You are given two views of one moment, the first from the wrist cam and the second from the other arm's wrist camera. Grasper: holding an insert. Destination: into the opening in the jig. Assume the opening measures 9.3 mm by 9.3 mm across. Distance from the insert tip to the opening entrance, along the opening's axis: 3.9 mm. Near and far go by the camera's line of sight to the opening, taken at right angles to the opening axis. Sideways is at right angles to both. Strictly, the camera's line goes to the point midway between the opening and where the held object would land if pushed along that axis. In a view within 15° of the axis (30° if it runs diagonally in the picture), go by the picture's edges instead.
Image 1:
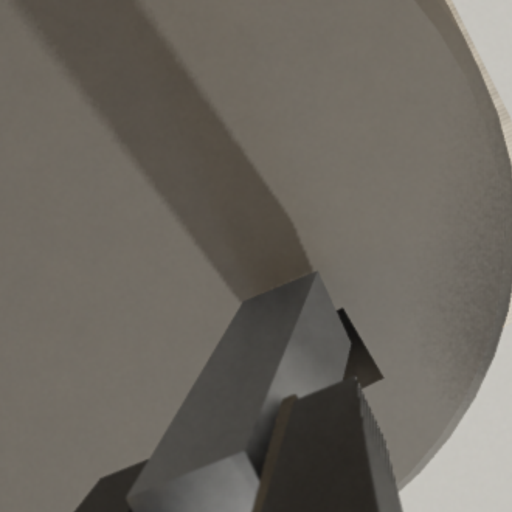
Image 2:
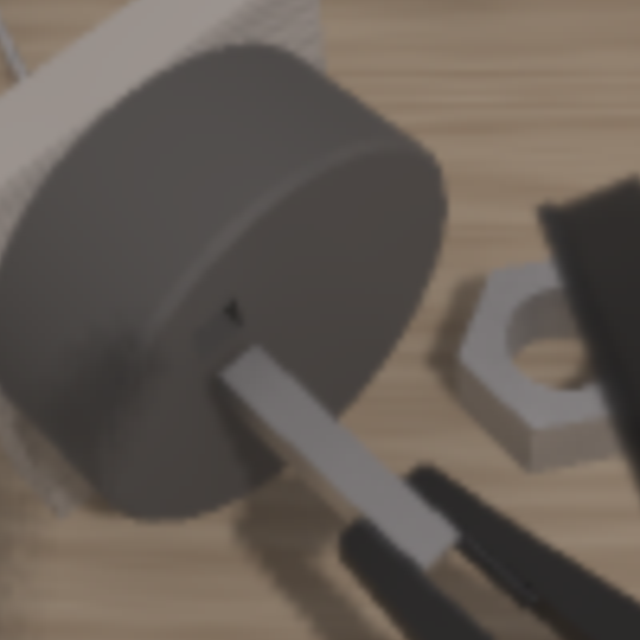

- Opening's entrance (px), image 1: (324, 362)
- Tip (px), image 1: (297, 322)
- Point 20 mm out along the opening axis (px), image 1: (321, 466)
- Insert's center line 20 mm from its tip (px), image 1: (268, 393)
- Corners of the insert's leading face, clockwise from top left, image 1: (243, 301), (317, 270), (351, 343), (276, 373)
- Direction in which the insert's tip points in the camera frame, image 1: [0.04, -0.19, 0.98]
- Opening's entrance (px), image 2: (218, 331)
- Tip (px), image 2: (236, 370)
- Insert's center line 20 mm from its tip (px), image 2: (324, 454)
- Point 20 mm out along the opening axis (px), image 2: (305, 407)
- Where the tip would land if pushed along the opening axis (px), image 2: (220, 356)
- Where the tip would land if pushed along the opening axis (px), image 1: (298, 306)
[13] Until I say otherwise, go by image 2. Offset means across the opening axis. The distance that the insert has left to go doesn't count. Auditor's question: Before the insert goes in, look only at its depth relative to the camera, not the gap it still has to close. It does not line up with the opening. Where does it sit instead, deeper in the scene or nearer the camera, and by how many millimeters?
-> Deeper in the scene, 6.4 mm
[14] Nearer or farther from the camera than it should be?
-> farther
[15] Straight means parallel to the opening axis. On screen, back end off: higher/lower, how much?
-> Lower, 3°
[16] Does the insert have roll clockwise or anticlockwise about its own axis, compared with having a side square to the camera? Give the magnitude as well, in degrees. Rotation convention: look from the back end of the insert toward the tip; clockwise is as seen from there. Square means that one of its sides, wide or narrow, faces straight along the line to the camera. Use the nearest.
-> Unclear from this view: somewhere between 54° clockwise and 5° anticlockwise. A closer look or another angle would help.
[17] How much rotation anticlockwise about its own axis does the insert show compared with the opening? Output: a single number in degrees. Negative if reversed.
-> -4
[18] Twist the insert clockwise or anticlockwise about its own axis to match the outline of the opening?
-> Anticlockwise
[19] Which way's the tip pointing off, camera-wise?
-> Toward the camera.
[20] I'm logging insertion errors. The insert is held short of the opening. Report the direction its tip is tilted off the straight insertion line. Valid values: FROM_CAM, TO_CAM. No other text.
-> TO_CAM
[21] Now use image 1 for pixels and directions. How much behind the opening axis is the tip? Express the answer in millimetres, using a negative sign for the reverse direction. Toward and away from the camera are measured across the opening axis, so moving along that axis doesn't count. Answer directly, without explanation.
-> -6.2
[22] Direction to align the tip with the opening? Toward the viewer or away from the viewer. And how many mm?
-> 6.2 mm away
